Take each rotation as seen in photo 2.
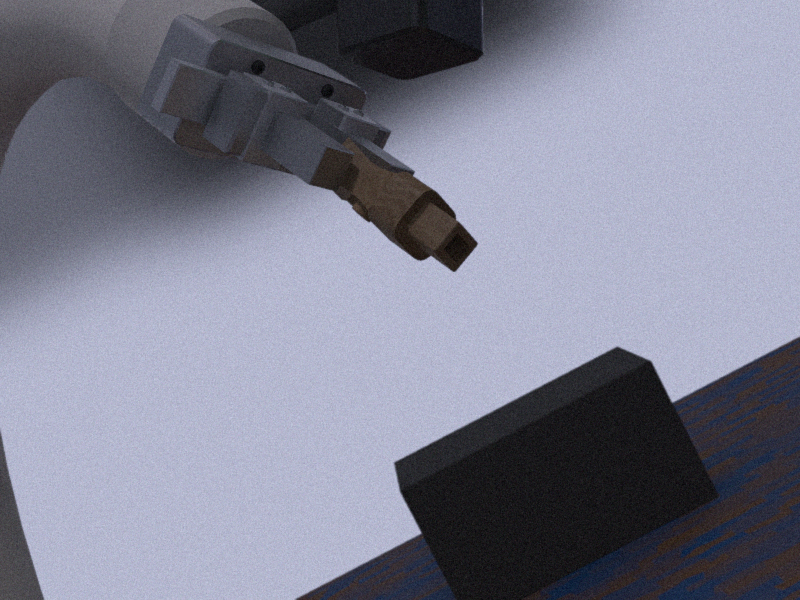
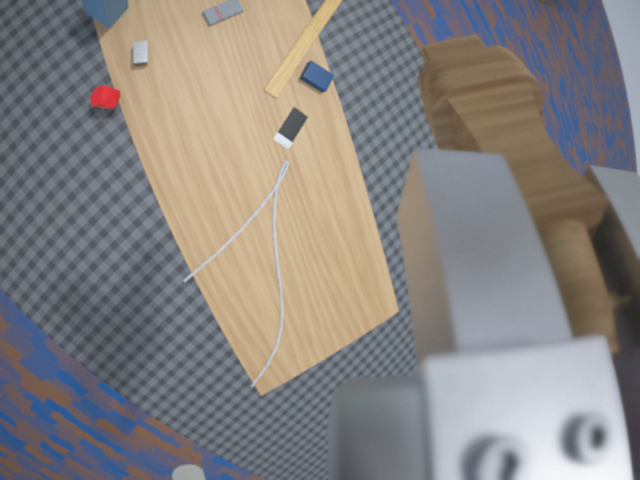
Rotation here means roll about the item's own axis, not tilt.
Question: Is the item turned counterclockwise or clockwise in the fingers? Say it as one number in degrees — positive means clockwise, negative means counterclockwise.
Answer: -21
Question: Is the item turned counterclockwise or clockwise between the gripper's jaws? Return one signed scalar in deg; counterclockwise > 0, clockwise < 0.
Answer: 21
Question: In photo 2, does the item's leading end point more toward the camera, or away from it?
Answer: Away
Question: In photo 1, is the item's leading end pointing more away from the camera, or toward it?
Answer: Toward
